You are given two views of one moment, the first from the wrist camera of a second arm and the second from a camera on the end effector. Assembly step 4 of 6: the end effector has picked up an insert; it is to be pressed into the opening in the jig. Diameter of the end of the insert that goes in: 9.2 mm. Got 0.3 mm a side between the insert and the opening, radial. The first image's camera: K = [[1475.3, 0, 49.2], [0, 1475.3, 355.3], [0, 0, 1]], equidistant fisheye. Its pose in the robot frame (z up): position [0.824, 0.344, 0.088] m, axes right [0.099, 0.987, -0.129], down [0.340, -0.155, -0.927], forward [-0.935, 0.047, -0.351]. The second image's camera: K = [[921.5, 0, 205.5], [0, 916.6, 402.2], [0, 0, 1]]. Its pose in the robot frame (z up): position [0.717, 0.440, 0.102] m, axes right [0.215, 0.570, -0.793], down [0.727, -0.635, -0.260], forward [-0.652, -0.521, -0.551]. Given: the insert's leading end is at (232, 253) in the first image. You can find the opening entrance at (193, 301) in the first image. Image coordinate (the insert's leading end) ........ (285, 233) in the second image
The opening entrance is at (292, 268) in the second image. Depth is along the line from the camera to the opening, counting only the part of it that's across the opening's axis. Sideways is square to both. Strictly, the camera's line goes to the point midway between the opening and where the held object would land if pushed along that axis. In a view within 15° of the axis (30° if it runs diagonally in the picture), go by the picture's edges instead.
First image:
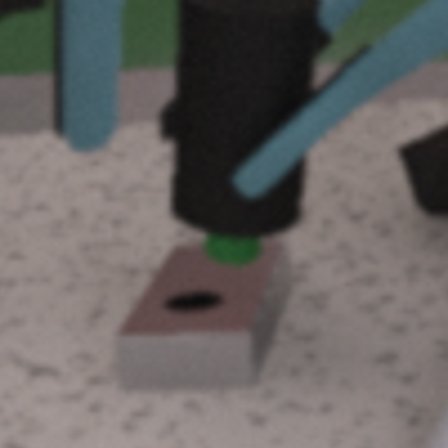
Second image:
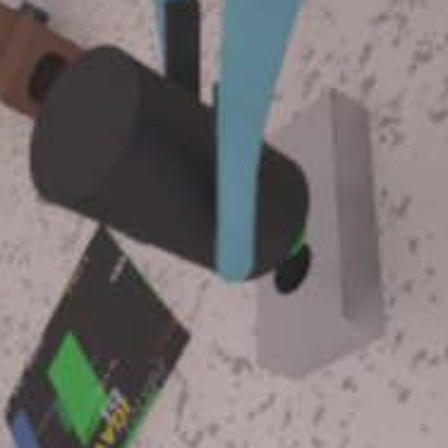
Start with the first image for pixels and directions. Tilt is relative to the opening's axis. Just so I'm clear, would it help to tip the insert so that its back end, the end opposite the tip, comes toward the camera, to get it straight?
No
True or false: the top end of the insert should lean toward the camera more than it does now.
False
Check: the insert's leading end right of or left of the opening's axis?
right
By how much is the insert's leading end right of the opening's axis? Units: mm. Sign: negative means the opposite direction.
+7.1
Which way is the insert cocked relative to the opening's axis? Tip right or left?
left
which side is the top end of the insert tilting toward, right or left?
right
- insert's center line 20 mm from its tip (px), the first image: (240, 137)
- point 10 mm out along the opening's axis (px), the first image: (187, 243)
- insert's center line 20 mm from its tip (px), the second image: (201, 189)
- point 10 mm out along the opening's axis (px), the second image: (247, 247)
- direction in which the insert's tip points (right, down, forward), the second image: [0.67, 0.19, 0.72]
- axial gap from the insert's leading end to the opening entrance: 8.2 mm
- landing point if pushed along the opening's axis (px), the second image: (322, 251)
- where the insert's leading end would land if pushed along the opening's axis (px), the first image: (237, 301)
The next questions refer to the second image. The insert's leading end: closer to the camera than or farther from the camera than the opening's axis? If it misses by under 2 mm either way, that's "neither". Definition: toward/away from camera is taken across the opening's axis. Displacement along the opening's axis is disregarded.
closer
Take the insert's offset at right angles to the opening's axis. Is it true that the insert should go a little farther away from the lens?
Yes
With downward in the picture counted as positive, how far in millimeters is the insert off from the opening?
-4.7 mm
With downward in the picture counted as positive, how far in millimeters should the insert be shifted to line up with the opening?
+4.7 mm
